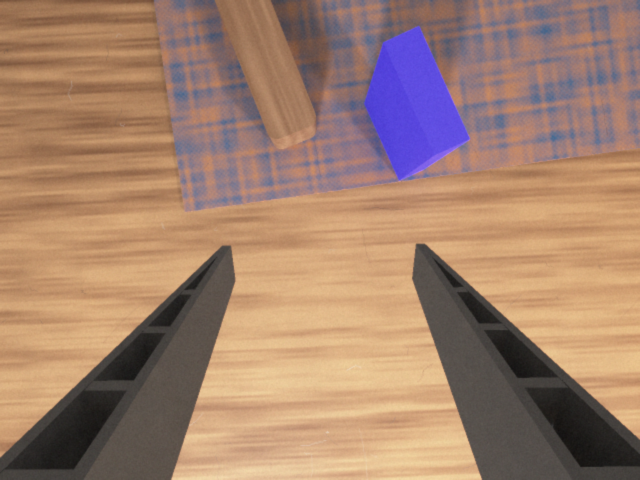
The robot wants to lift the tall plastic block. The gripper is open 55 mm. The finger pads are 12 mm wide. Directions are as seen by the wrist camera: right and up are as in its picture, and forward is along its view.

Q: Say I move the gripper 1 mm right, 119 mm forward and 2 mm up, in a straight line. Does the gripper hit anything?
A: Yes.
